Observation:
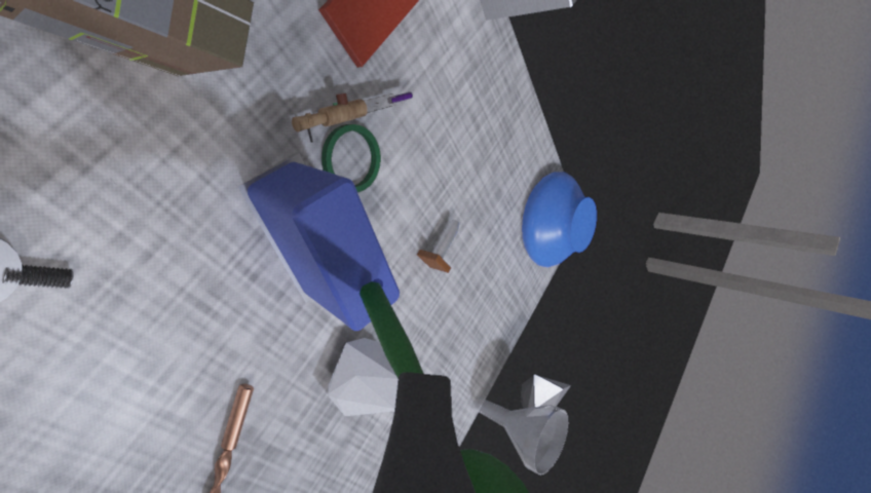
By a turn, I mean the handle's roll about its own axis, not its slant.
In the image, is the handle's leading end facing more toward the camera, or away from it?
away

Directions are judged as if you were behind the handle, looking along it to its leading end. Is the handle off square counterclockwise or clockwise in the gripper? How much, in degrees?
counterclockwise, 26°
